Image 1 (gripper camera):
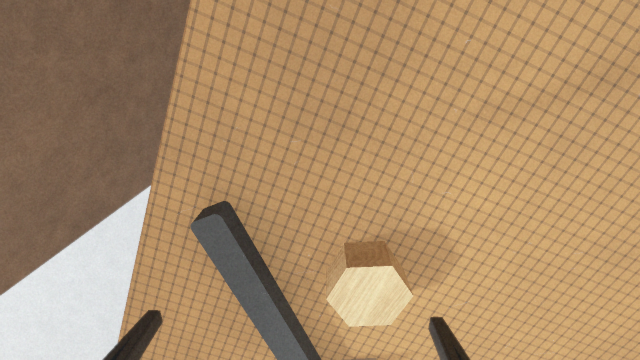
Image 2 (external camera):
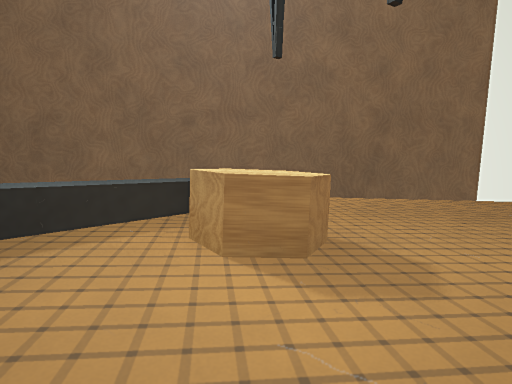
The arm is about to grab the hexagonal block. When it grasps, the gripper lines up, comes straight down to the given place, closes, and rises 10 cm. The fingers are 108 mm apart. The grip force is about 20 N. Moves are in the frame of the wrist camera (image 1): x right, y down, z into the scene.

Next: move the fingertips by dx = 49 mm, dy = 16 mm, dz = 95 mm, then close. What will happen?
The fingers miss it, and close on air.
